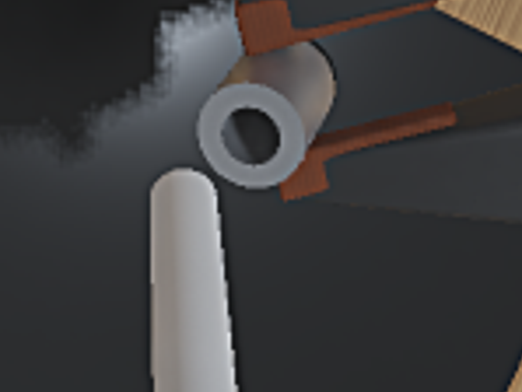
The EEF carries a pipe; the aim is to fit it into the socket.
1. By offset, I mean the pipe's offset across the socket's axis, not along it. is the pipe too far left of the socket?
yes
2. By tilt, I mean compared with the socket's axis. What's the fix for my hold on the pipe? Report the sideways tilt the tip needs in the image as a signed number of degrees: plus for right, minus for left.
20.0°
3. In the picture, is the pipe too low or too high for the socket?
It's too high in the picture.
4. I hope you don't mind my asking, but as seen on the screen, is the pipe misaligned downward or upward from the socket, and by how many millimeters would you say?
Upward, 2.6 mm
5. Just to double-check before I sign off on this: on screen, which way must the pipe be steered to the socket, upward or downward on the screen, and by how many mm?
Downward, 2.6 mm
